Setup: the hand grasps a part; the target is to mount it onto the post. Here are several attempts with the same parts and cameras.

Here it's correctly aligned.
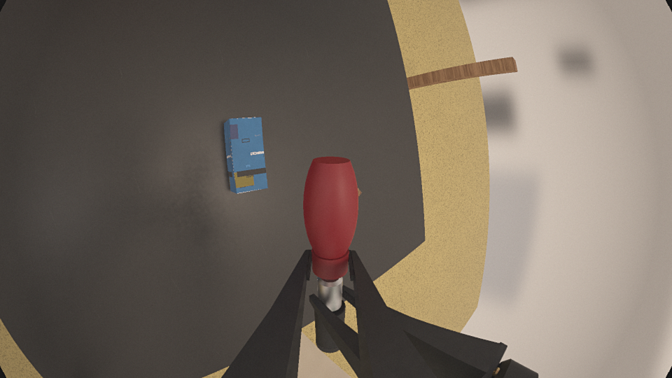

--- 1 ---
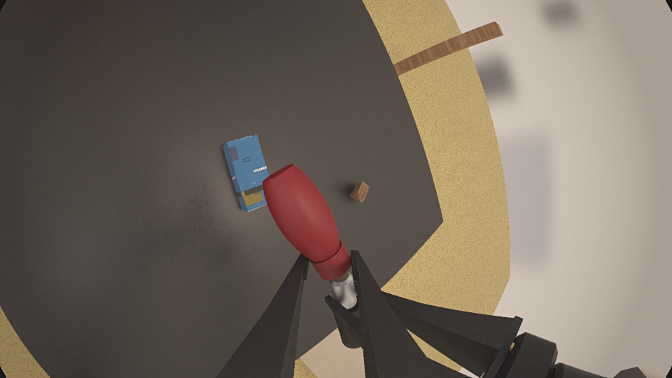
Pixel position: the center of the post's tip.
(339, 276)

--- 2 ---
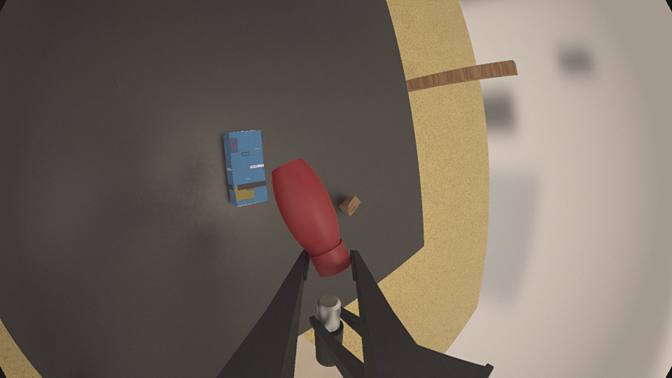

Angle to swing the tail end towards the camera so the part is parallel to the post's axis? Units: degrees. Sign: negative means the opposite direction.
13.6

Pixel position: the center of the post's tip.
(328, 301)

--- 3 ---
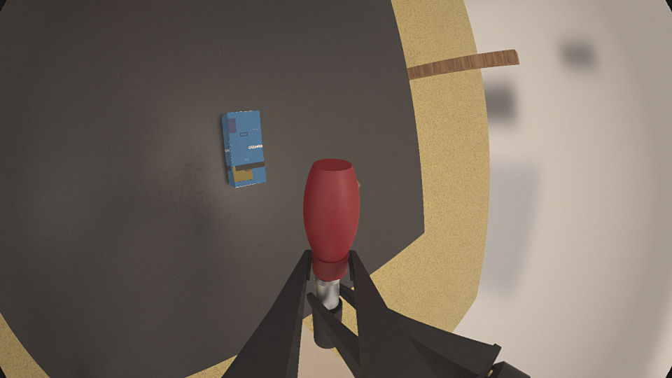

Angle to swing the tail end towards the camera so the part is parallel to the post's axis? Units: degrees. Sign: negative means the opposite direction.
-3.5

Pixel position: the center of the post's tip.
(327, 275)

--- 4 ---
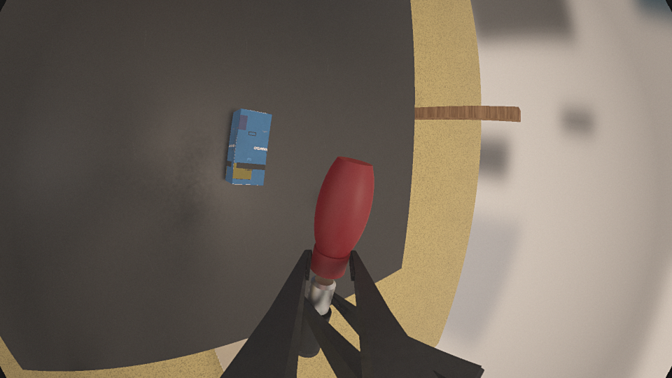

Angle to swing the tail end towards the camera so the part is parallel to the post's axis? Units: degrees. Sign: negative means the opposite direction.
-0.1

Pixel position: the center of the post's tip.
(324, 279)

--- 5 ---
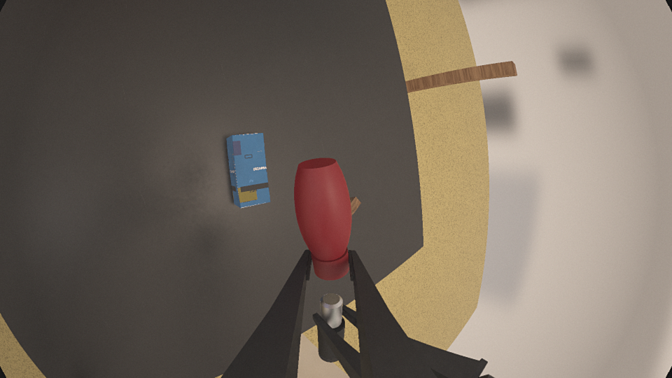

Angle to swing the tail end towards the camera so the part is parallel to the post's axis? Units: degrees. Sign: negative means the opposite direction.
-3.4

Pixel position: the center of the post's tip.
(331, 298)

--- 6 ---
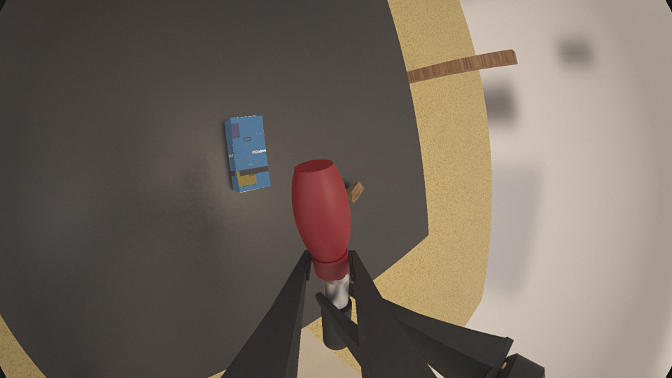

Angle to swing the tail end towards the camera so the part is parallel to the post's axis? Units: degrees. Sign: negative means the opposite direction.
-5.0

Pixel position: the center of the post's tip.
(336, 274)

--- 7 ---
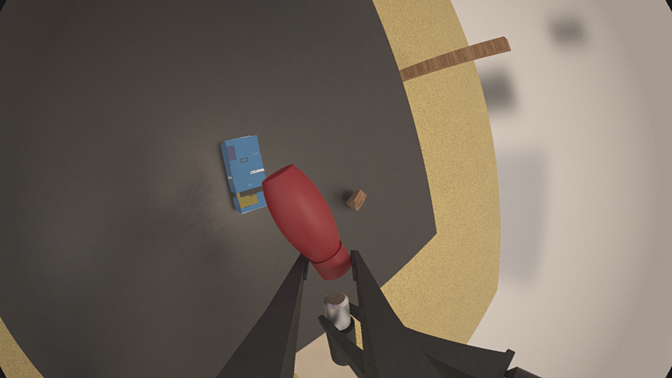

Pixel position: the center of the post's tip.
(335, 298)
